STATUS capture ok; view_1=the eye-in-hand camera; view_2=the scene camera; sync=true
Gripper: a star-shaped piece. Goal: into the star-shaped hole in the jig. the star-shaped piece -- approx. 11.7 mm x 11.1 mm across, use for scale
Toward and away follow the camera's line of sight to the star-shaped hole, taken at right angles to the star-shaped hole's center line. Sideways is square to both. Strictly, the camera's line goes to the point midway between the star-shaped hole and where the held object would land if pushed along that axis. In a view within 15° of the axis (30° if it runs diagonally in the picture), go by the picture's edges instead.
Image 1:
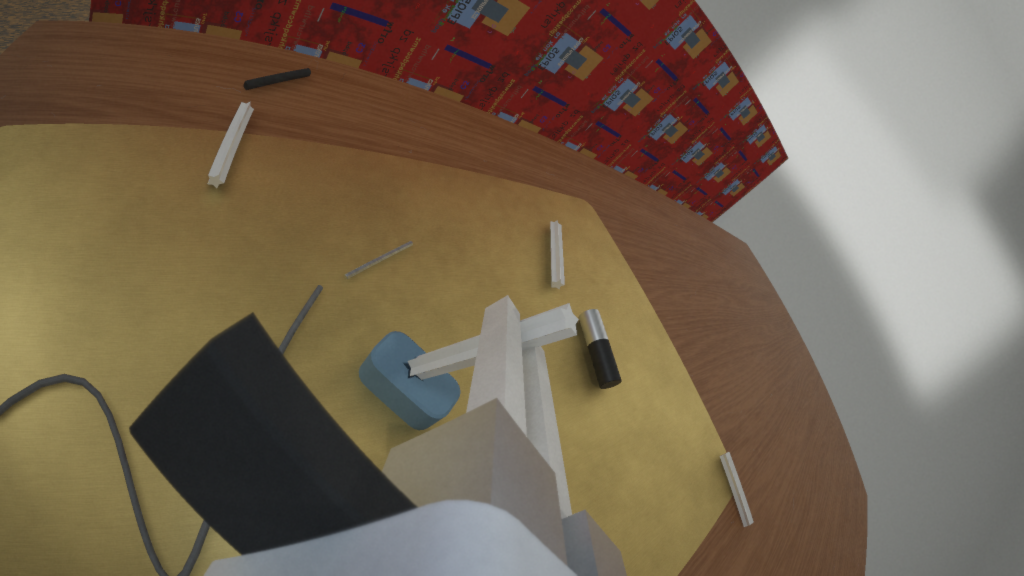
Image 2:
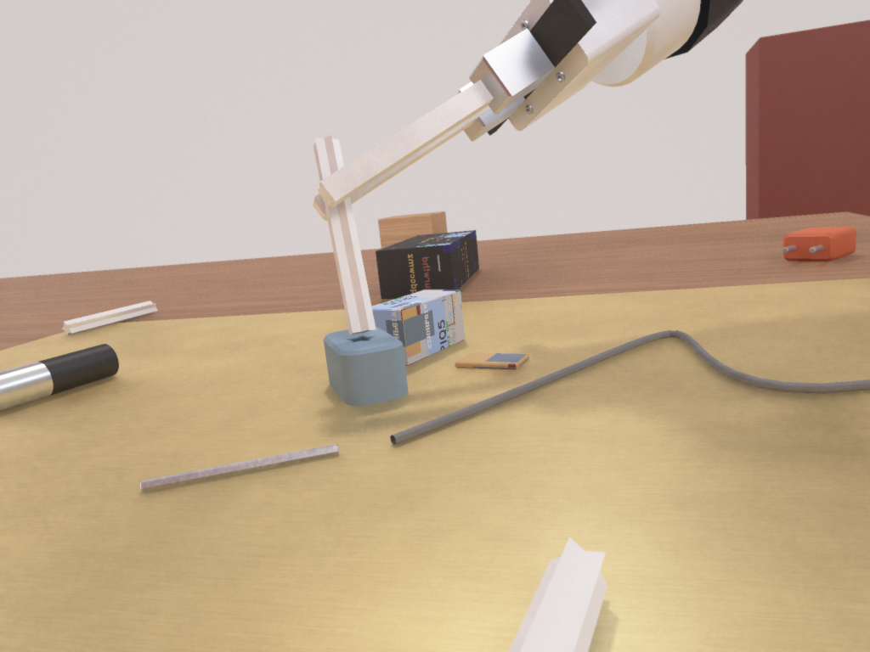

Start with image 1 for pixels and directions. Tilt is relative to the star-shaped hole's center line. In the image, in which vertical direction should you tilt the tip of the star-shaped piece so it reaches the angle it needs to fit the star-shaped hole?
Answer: Down

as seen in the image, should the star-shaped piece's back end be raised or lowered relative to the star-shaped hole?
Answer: it should be raised.

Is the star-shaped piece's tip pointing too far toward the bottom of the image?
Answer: No

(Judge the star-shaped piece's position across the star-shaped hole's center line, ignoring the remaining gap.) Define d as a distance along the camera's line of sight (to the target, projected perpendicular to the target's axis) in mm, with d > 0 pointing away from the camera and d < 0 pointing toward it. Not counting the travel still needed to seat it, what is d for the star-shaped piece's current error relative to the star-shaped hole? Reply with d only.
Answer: -1
